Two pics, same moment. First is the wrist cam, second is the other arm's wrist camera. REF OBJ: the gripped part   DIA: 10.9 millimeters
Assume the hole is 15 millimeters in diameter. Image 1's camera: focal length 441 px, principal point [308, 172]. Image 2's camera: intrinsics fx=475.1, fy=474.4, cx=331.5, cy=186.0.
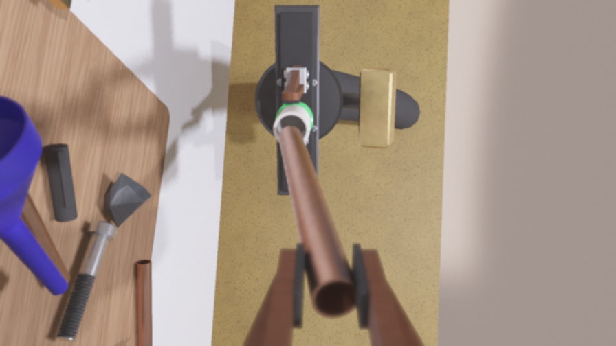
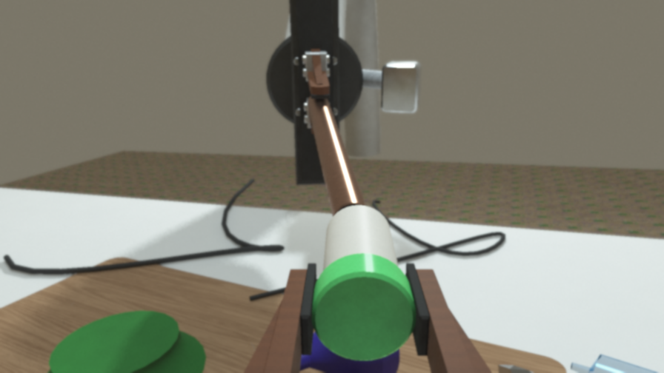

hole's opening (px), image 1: [291, 129]
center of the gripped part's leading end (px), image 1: [290, 137]
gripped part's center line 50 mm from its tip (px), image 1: [302, 179]
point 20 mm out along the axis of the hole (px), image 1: [289, 136]
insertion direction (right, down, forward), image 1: [0.01, -0.25, 0.97]
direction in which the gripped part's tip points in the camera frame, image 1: [-0.12, -0.38, 0.92]
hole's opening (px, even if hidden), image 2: [358, 234]
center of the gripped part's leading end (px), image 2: [351, 218]
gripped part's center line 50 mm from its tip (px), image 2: [332, 153]
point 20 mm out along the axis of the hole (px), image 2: [356, 208]
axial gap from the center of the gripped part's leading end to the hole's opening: 11.5 mm
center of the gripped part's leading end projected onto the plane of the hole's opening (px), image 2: [352, 234]
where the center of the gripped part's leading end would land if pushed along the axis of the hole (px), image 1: [291, 133]

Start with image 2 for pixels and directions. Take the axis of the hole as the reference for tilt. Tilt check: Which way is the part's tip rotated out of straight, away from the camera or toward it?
The tip is rotated 8° away from the camera.

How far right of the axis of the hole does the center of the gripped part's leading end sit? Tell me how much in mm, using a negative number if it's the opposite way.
-1.7

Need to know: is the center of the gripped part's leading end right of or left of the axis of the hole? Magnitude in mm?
left, 1.7 mm

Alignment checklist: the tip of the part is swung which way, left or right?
right

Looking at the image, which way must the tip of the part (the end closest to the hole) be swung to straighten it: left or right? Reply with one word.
left
